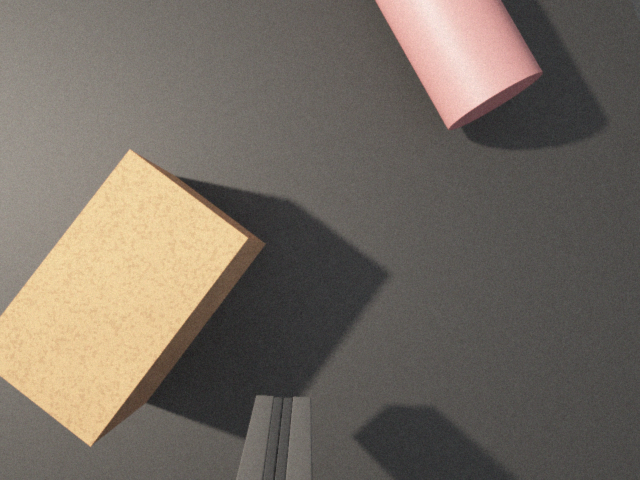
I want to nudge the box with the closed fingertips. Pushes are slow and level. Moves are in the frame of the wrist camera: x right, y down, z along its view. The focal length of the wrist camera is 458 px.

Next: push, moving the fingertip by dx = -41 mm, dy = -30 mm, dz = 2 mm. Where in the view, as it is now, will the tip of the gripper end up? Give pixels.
[143, 310]

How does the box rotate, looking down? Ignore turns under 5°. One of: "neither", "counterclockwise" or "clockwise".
neither
